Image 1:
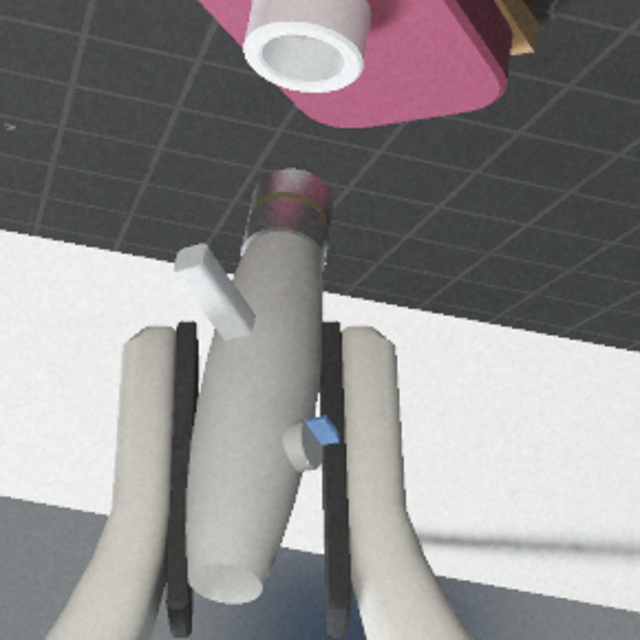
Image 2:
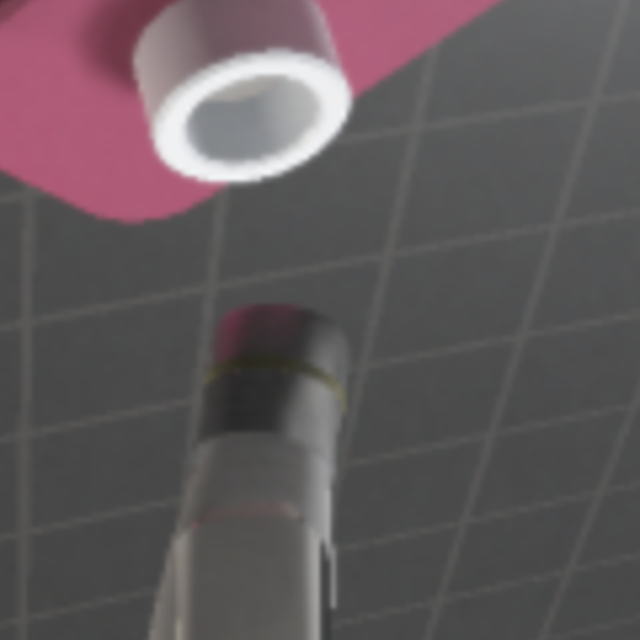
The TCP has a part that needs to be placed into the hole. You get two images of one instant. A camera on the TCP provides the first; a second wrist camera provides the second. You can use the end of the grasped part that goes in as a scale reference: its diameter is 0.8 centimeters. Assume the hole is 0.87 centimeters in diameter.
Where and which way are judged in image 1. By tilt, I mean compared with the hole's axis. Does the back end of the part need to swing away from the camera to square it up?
Yes
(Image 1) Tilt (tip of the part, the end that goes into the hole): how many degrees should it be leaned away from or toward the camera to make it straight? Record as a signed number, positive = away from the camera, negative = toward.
-20°
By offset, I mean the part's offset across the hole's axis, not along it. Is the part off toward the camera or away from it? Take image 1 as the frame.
toward
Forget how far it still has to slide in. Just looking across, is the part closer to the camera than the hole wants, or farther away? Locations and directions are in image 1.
closer
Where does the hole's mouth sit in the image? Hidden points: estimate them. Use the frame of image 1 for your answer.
(302, 61)
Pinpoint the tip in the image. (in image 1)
(293, 198)
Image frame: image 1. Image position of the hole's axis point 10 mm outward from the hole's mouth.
(287, 144)
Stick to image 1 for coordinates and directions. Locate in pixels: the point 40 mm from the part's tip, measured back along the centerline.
(232, 540)
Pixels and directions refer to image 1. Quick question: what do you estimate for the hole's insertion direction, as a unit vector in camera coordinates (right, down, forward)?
[0.17, -0.92, 0.35]
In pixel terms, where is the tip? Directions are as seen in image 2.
(281, 338)
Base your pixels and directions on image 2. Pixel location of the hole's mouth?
(253, 122)
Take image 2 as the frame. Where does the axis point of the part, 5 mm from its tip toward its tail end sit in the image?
(271, 413)
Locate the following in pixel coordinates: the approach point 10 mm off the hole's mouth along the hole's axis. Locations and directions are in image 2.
(291, 249)
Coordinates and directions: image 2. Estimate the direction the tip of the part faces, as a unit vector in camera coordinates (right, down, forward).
[0.12, -0.91, 0.40]
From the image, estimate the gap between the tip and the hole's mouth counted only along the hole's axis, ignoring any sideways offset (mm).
17.0 mm
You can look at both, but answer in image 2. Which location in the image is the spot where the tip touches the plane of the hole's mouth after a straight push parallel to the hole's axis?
(217, 115)
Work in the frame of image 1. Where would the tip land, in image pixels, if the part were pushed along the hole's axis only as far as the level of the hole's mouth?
(320, 52)
